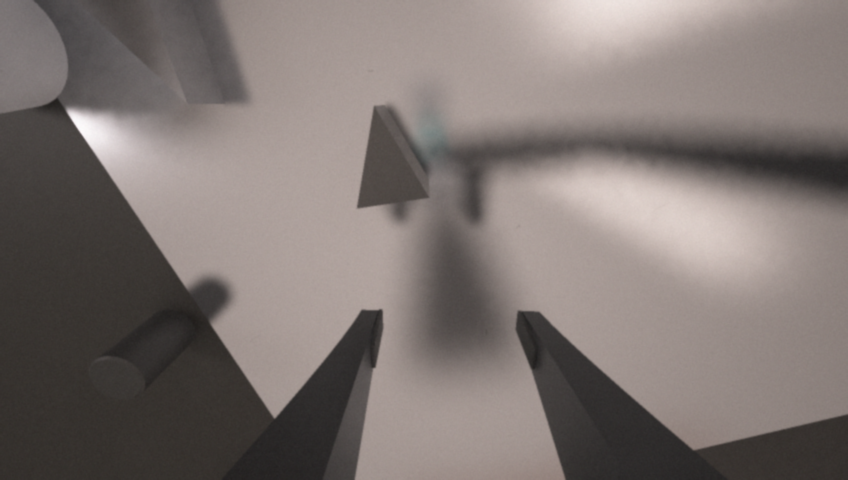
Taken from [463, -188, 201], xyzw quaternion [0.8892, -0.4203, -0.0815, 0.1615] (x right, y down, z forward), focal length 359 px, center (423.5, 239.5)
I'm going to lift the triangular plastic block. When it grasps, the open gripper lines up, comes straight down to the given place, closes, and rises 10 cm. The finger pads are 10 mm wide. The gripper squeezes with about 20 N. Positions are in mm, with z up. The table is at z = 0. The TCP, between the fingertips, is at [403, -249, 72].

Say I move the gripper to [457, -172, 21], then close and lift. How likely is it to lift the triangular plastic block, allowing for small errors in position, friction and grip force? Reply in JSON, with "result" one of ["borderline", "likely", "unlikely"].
{"result": "borderline"}

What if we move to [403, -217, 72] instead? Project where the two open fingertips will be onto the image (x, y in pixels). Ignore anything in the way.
[318, 274] and [458, 275]

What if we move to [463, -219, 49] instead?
[417, 152] and [552, 153]

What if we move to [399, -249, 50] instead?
[382, 299] and [498, 300]
